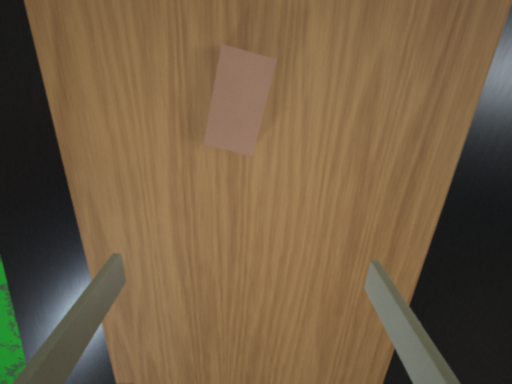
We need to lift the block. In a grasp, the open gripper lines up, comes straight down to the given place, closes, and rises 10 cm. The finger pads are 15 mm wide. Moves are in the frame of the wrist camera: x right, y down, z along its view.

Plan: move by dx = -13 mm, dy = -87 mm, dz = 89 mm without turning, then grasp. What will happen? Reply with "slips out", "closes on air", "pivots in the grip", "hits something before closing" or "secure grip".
closes on air
